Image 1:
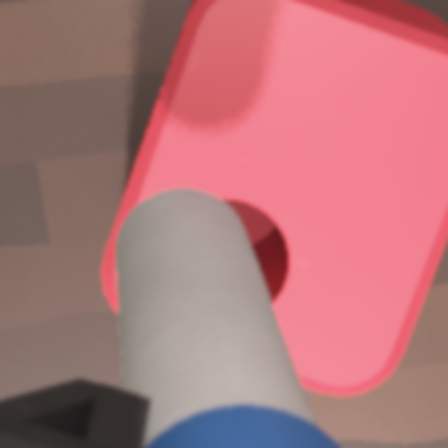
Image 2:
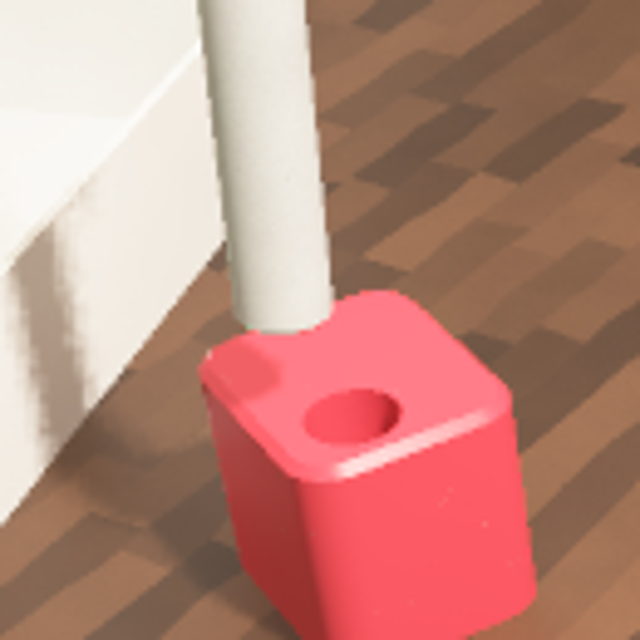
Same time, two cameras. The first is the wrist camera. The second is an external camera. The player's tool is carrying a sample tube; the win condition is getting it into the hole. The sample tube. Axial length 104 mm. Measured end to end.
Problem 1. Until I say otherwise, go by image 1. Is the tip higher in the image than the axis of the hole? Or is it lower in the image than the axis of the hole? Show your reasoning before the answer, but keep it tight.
Tip at (181, 250), hole at (225, 261)
Gap along the axis ≈ 22.6 mm
Pushed straight in, it lands at (187, 214)
Its miss has a component of 47.6 px toward the top of the picture
Scale that way ≈ 6.84 px/mm
Offset = 47.6 / 6.84 = 7.0 mm
Final answer: Higher

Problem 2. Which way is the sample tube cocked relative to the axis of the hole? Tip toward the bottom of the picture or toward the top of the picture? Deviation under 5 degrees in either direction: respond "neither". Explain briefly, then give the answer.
Tip at (181, 250)
50 mm back along its center line: (206, 368)
If it were straight, that would be at (163, 363)
The difference has a component of 5.8 px toward the bottom of the picture
At about 9.32 px/mm, that's 5.8 / 9.32 = 0.6 mm
Its back end leans asin(0.6 / 50) = 1° that way, so its tip points toward the top of the picture
Final answer: neither

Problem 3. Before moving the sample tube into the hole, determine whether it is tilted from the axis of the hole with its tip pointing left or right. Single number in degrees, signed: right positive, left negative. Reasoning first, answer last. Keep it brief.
Tip at (181, 250)
50 mm back along its center line: (206, 368)
If it were straight, that would be at (163, 363)
The difference has a component of 42.6 px right
At about 9.68 px/mm, that's 42.6 / 9.68 = 4.4 mm
Its back end leans asin(4.4 / 50) = 5° that way, so its tip points left
Final answer: -5
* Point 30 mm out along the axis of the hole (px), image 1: (222, 318)
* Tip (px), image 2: (284, 314)
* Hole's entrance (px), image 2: (352, 416)
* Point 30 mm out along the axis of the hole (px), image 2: (326, 275)
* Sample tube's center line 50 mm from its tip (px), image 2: (255, 48)
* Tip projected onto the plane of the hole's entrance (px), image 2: (304, 419)
